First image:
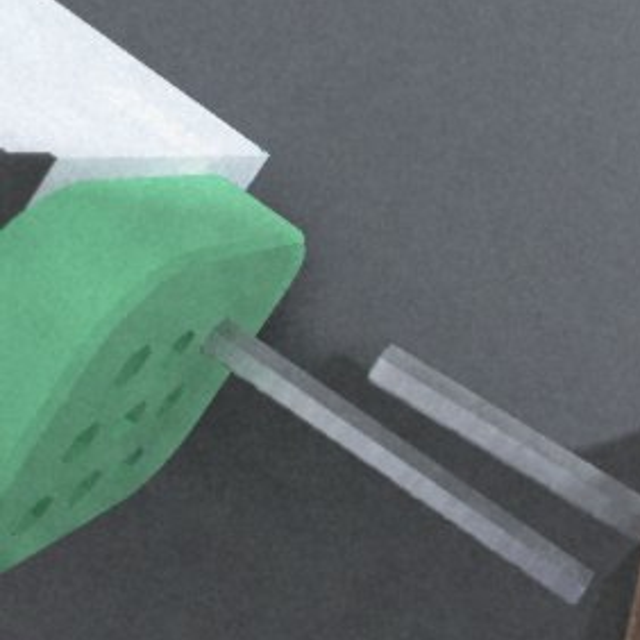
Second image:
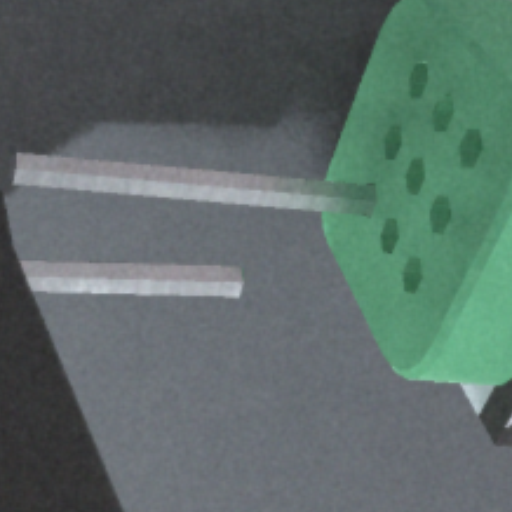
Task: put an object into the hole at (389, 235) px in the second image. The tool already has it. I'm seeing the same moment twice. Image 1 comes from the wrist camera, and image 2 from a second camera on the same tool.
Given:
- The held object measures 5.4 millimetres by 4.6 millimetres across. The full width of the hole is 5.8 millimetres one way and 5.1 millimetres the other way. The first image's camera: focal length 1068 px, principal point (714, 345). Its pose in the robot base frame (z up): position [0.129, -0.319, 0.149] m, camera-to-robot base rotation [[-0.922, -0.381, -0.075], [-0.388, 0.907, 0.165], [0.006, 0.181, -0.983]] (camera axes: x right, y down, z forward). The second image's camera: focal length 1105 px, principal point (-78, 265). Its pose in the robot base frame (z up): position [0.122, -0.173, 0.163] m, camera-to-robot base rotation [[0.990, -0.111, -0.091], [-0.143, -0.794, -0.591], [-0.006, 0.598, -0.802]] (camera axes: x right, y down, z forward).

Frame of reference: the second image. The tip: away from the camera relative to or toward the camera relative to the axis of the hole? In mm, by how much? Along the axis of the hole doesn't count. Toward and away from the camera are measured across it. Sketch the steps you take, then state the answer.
The second image: tip at (239, 280), hole at (389, 235)
The first image: tip at (378, 361), hole at (177, 349)
Let g be the gap along the axis, d the offset away from the second image's camera, and s the offset downward in the second image
s ≈ 8.7 mm
In the second image it looks 20.3 mm out along the axis: 0.9 g + 0.44 d - 0.01 s = 20.3
In the first image it looks -11.5 mm across the axis (down is positive): -0.86 d - 0.52 s = -11.5
Solving: g = 18.7 mm, d = 8.1 mm
Answer: Away, 8.1 mm

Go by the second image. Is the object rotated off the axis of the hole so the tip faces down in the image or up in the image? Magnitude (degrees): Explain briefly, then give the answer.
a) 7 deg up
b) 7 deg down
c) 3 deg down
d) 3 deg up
Tip at (239, 280)
30 mm back along its center line: (44, 275)
If it were straight, that would be at (46, 264)
The difference has a component of 11.7 px down in the image
At about 6.56 px/mm, that's 11.7 / 6.56 = 1.8 mm
Its tail end leans asin(1.8 / 30) = 3° that way, so its tip points up in the image
Answer: d

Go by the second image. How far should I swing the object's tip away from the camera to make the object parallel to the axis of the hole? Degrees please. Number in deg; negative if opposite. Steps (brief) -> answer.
Tip at (239, 280)
30 mm back along its center line: (44, 275)
If it were straight, that would be at (46, 264)
The difference has a component of 1.3 px away from the camera
At about 1.11 px/mm, that's 1.3 / 1.11 = 1.2 mm
Its tail end leans asin(1.2 / 30) = 2° that way, so its tip points toward the camera
Answer: 2

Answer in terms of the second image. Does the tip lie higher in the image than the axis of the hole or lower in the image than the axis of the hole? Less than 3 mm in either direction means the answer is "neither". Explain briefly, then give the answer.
Tip at (239, 280), hole at (389, 235)
Gap along the axis ≈ 18.7 mm
Pushed straight in, it lands at (358, 291)
Its miss has a component of 57.8 px down in the image
Scale that way ≈ 6.65 px/mm
Offset = 57.8 / 6.65 = 8.7 mm
Answer: Lower

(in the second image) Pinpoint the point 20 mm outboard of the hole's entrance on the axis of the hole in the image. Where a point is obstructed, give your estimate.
(256, 223)

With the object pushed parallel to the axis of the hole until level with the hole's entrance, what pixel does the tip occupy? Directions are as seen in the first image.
(240, 264)

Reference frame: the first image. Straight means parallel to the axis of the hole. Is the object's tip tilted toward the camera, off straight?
No.

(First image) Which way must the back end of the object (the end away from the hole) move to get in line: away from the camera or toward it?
Away from the camera

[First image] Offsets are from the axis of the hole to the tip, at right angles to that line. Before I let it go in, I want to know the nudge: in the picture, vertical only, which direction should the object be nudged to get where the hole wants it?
Down
